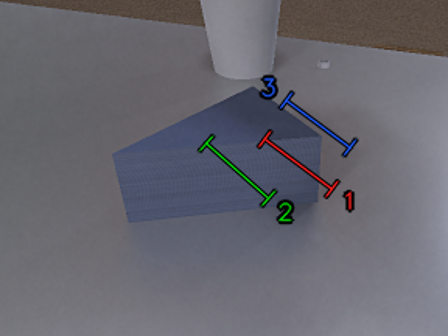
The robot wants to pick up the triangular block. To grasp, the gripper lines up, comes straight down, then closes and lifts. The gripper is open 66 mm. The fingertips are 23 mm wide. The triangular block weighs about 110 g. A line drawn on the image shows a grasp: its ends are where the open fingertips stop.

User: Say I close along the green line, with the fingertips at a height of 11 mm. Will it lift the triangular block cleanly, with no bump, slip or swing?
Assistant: Yes
